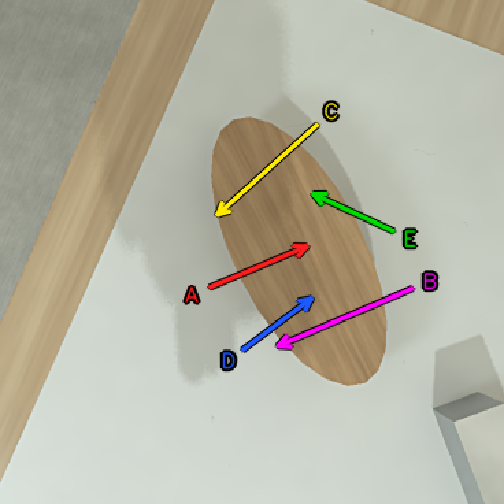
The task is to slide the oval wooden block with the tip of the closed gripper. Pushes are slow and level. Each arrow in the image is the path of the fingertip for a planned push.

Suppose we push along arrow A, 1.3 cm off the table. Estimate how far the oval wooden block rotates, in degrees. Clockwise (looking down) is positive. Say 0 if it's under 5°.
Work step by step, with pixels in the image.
The push goes from [210, 287] to [306, 246].
In the image, it goes mostly right.
The center of mass is at [296, 250].
The push's line passes through the center of mass.
Pushing right, through the center of mass, slides it with almost no turn.
Answer: 0
